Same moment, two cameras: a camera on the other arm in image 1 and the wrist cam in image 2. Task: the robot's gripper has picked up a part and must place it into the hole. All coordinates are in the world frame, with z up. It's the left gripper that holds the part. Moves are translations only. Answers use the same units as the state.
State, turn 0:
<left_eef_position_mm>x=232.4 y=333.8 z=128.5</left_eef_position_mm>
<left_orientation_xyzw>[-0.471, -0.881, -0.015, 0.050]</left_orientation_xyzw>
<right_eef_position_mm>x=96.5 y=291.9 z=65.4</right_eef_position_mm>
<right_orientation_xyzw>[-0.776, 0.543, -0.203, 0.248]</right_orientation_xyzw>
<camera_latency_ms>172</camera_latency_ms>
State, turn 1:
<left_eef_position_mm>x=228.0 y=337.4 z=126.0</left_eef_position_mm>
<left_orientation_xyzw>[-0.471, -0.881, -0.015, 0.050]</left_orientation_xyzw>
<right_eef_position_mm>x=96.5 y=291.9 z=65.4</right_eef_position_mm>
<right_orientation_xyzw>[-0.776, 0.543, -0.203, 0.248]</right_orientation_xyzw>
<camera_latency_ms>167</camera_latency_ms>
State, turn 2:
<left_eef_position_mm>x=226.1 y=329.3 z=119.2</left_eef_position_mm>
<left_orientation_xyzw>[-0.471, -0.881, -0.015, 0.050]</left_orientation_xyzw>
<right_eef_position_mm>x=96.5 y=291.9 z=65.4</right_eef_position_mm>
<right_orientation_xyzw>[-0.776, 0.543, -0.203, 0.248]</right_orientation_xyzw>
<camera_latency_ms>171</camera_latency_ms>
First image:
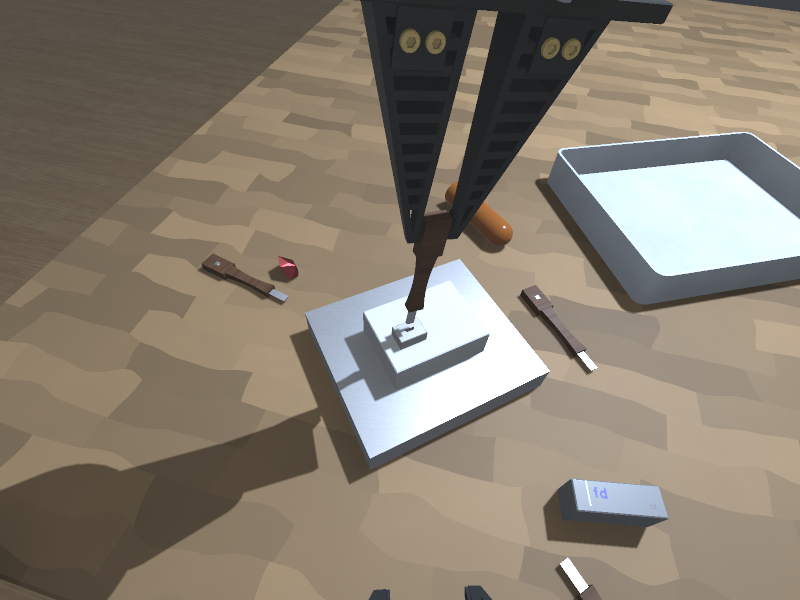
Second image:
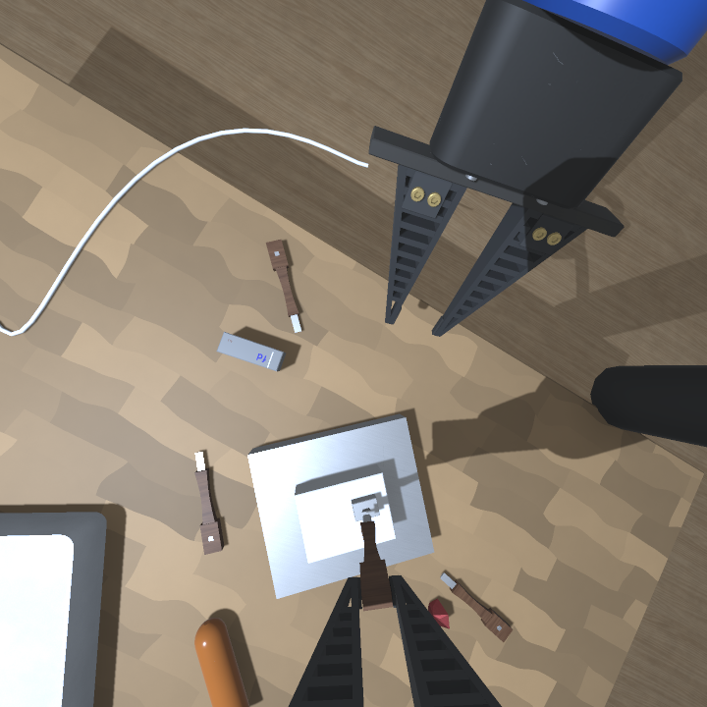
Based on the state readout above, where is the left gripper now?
x=226.1 y=329.3 z=119.2
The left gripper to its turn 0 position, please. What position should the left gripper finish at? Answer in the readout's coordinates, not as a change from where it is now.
x=232.4 y=333.8 z=128.5
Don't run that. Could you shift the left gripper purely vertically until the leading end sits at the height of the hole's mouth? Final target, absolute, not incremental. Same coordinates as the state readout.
x=226.1 y=329.3 z=114.9
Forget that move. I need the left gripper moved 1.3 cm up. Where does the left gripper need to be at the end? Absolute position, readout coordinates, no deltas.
x=226.1 y=329.3 z=132.2
